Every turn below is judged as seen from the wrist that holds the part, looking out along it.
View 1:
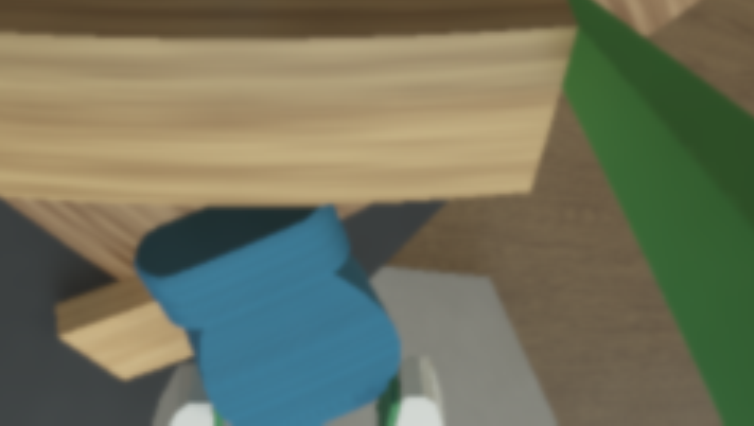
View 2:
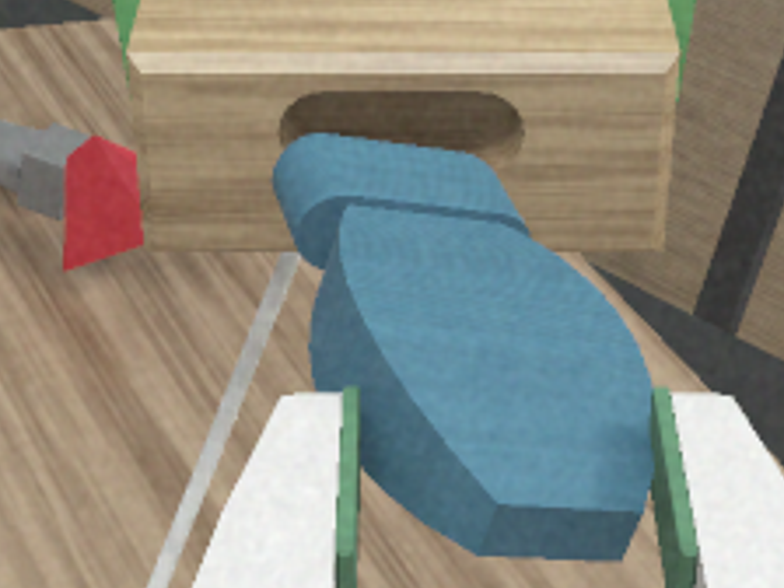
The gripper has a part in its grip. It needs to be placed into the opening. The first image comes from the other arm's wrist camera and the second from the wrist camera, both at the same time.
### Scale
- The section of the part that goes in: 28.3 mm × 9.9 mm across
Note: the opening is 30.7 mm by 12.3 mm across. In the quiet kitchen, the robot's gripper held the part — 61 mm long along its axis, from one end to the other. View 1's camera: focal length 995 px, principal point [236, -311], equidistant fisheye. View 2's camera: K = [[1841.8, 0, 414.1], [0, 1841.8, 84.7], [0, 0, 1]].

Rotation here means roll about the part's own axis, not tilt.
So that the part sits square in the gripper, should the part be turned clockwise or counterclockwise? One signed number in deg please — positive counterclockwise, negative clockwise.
18
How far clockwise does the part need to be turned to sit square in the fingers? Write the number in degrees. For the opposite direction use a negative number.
-18
